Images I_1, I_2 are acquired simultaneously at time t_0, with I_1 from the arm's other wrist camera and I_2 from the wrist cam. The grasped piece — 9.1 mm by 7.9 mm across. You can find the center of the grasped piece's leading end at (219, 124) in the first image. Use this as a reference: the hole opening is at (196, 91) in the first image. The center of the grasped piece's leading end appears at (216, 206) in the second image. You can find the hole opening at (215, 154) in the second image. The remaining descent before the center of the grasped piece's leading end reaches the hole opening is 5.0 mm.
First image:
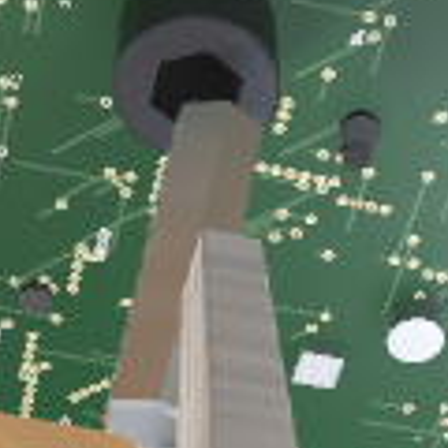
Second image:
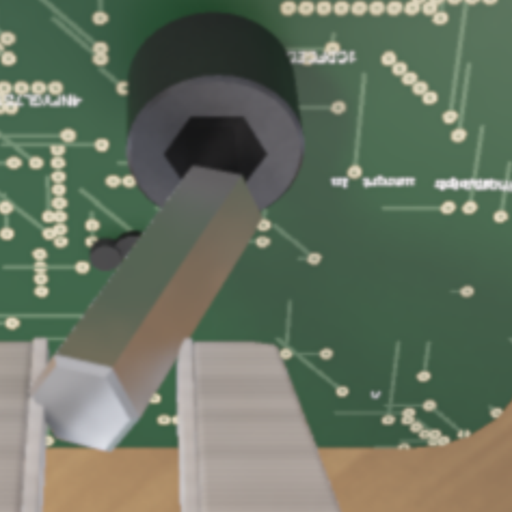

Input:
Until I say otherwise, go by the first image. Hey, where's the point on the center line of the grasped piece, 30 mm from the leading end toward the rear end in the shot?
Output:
(156, 400)
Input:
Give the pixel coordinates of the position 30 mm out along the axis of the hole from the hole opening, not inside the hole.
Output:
(194, 285)
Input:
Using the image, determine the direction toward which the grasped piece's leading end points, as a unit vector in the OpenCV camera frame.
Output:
[0.18, -0.83, 0.53]
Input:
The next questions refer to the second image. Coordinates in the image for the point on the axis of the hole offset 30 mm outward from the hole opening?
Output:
(230, 370)
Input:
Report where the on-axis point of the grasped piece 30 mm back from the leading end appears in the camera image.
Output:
(94, 387)
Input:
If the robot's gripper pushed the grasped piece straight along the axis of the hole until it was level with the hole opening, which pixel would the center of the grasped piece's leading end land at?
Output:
(214, 174)
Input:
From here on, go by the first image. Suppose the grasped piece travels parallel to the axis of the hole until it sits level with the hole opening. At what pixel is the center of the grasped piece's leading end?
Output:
(219, 96)
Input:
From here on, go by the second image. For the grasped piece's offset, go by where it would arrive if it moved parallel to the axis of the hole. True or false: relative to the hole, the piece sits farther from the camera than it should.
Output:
True
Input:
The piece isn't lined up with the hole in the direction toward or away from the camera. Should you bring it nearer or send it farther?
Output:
Nearer
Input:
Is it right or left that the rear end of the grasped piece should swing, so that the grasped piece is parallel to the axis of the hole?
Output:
Right
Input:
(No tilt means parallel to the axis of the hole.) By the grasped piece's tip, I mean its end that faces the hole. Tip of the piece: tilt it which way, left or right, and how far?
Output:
20° to the left
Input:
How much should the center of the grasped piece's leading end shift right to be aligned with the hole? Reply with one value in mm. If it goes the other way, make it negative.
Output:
0.2
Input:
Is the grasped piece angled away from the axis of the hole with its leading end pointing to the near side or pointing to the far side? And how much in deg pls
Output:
Far side, 8°
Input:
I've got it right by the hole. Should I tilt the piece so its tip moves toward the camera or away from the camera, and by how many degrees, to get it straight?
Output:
Tip toward the camera, 8°
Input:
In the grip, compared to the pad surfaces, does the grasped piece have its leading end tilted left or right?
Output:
Right
